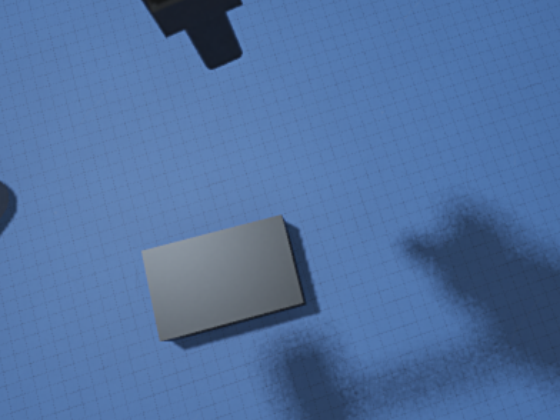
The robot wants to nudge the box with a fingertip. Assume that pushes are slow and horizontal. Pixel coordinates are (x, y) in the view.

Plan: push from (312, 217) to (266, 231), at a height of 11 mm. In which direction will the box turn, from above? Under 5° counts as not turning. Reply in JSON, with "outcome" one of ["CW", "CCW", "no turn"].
{"outcome": "CCW"}
